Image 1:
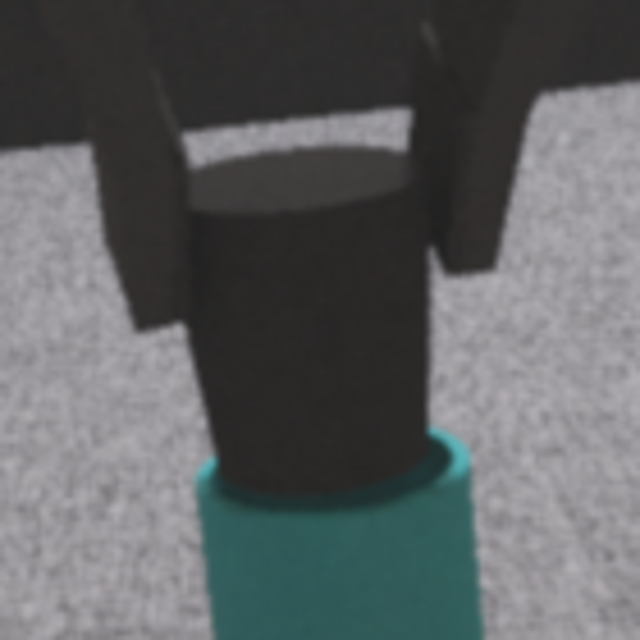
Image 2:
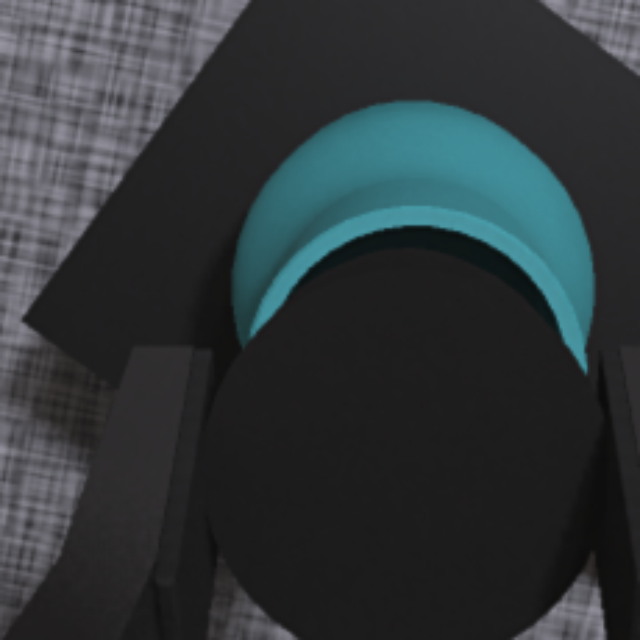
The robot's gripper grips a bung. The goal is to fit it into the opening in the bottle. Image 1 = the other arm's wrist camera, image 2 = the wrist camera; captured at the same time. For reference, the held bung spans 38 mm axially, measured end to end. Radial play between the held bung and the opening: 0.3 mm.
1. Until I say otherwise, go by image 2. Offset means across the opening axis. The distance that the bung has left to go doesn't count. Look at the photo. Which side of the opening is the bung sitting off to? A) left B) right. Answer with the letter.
A
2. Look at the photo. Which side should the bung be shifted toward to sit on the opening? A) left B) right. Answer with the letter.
B
